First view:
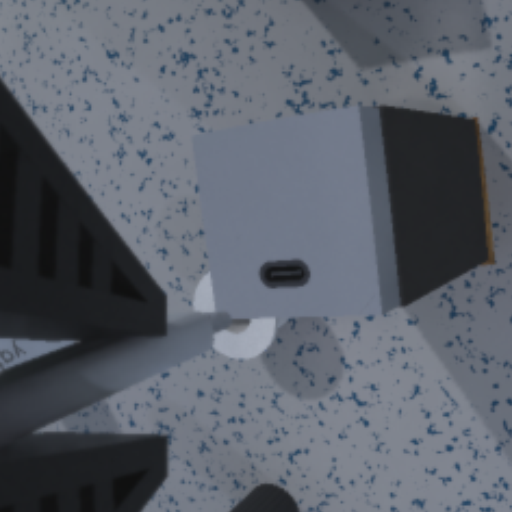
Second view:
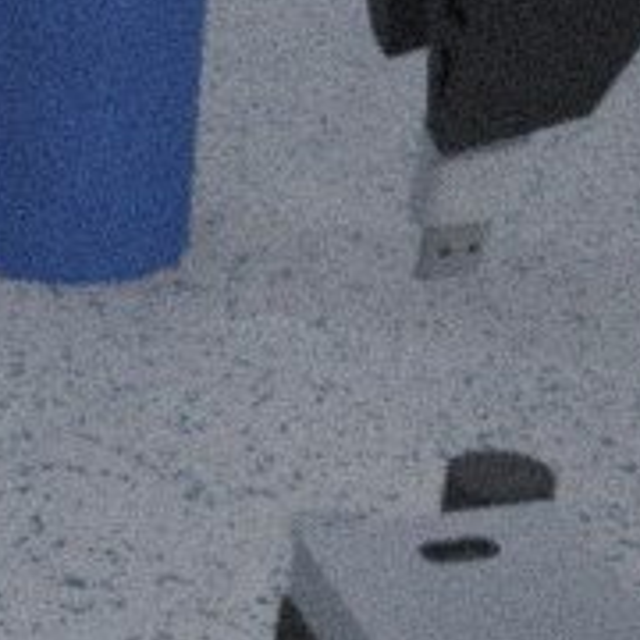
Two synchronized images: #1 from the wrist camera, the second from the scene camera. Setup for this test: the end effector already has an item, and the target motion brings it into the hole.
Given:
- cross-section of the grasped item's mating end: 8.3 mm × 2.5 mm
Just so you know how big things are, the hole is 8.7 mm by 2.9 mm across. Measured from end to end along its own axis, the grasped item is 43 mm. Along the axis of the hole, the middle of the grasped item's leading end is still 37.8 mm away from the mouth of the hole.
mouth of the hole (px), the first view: (284, 273)
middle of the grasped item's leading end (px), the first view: (208, 321)
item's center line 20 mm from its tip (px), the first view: (112, 359)
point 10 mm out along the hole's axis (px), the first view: (256, 283)
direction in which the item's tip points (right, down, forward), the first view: [0.45, -0.29, 0.84]
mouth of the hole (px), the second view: (459, 550)
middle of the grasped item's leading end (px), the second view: (447, 273)
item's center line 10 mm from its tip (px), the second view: (464, 187)
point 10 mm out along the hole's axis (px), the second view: (475, 482)
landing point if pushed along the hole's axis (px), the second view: (389, 554)
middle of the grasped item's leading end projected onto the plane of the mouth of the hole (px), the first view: (328, 276)

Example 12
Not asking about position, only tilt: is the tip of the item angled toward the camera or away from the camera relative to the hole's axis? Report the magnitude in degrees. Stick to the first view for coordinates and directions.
0°

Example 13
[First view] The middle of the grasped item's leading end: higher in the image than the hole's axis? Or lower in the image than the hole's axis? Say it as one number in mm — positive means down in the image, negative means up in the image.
3.1

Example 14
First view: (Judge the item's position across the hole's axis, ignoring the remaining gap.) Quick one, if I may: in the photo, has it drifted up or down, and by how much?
Down, 3.1 mm

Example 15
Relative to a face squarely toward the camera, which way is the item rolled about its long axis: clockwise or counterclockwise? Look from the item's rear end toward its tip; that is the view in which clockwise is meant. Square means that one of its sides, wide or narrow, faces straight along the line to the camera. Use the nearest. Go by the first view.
clockwise

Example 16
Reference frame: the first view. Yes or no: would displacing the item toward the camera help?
No

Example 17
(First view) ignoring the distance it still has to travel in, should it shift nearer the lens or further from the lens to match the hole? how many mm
further from the lens, 8.8 mm

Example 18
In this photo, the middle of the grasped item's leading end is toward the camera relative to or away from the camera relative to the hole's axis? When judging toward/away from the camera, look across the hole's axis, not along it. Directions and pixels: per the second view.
toward

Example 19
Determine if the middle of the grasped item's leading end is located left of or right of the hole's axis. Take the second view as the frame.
left
